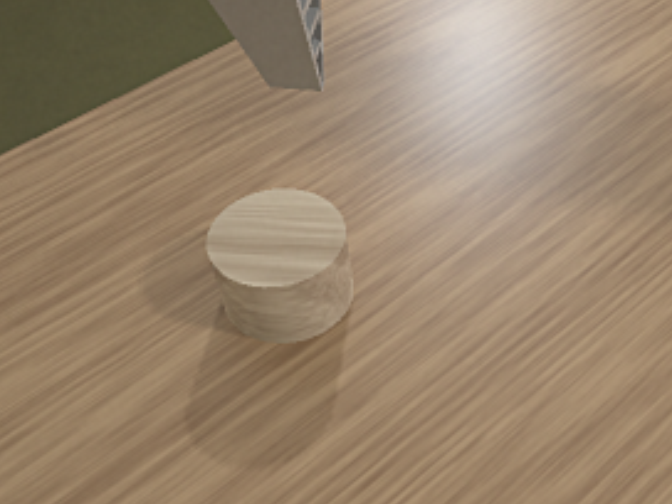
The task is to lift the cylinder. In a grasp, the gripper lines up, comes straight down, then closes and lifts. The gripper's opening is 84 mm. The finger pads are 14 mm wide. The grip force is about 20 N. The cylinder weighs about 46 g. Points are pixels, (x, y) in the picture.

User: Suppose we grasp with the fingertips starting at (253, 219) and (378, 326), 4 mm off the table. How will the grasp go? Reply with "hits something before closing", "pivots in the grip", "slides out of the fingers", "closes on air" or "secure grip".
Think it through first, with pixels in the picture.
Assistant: Way in: clear.
The fingers overlap it by 29 mm from their tips.
Width at the pads: 51 mm
Once gripped, the pads press on it about 15° from head-on.
Weight: about 46 g
Center of mass: (283, 265), 13 mm horizontally from the middle of where it's gripped
The pads can hold that.
Answer: secure grip
